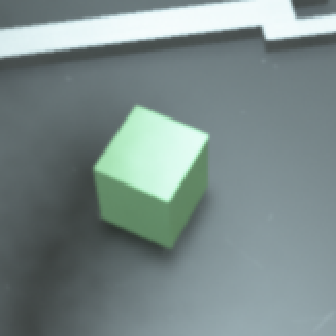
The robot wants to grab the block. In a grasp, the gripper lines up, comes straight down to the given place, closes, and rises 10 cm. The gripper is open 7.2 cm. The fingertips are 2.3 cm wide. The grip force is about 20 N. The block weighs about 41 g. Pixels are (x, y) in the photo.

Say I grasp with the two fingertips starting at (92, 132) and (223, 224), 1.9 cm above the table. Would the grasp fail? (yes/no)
no
